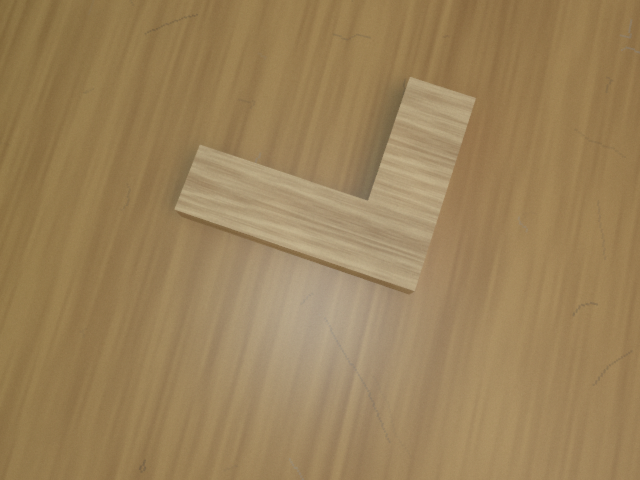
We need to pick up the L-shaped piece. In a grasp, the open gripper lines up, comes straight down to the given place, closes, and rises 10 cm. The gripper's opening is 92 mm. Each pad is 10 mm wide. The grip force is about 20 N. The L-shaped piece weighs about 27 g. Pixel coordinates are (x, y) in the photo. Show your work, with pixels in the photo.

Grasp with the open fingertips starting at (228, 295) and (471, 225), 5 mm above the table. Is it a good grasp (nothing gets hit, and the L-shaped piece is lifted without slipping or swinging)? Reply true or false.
Way in: clear.
The fingers overlap it by 8 mm from their tips.
They meet a corner or a slope.
That's too steep for friction to hold.
Answer: false
